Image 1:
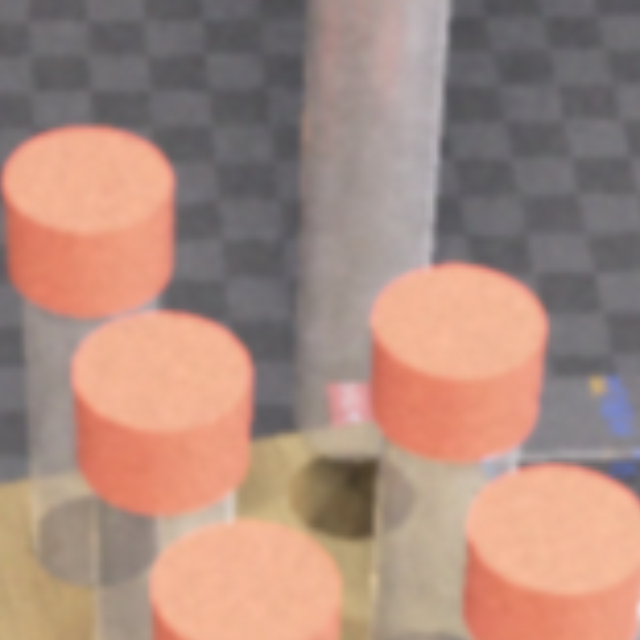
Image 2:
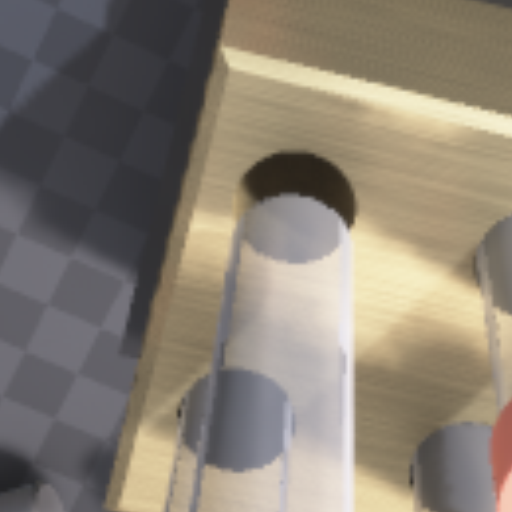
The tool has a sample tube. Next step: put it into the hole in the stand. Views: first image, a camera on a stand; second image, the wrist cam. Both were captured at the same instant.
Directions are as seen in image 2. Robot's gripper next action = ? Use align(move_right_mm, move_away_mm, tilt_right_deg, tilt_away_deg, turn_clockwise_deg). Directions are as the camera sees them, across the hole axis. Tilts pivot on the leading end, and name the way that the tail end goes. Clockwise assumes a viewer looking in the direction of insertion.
align(0.0, 0.1, 0, 0, 0)
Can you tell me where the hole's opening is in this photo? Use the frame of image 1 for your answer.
(351,495)
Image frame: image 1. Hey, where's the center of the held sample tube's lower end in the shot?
(355,423)
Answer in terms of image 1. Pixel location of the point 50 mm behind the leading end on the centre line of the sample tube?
(375,54)
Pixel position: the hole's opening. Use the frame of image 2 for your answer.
(294,207)
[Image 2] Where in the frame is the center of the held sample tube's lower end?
(291,247)
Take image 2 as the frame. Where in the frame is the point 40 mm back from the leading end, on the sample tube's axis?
(276,440)
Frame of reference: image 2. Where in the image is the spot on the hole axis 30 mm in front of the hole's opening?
(285,330)
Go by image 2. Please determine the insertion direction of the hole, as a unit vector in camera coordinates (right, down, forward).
[0.00, -0.33, 0.95]
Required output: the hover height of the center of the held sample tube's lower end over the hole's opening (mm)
11.0 mm
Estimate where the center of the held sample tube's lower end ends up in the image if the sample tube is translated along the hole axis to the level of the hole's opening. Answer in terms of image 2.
(294,207)
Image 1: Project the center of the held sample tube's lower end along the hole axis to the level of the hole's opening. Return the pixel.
(352,494)
